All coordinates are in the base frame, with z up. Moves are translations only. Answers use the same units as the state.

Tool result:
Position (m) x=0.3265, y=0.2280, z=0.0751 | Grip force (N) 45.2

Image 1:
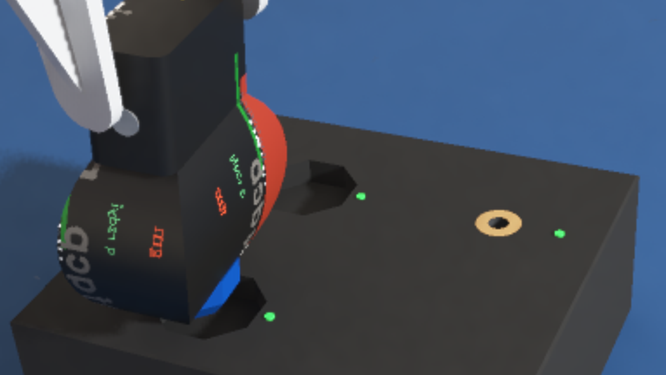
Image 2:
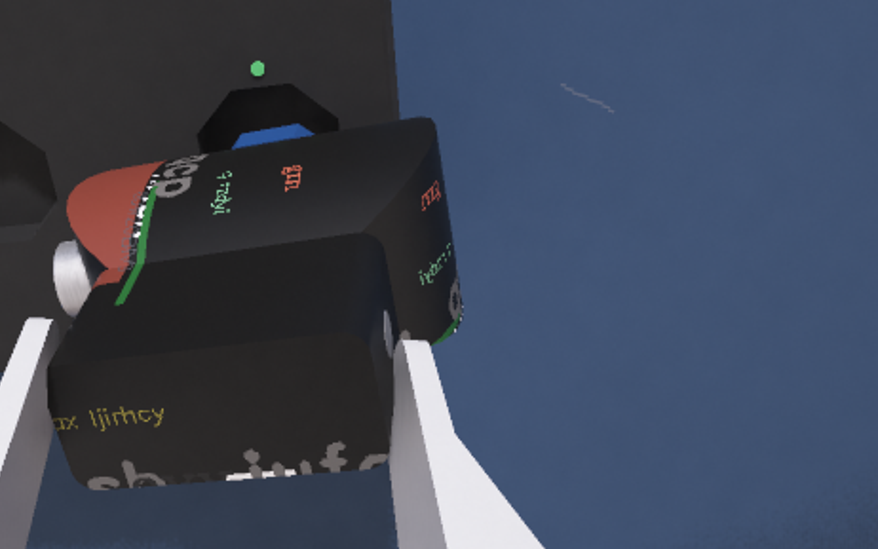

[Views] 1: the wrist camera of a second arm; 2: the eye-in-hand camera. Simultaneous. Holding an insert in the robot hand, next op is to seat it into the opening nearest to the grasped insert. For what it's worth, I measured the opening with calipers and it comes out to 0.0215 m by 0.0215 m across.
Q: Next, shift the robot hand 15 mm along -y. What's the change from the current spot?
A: x=0.0000, y=-0.0150, z=0.0000
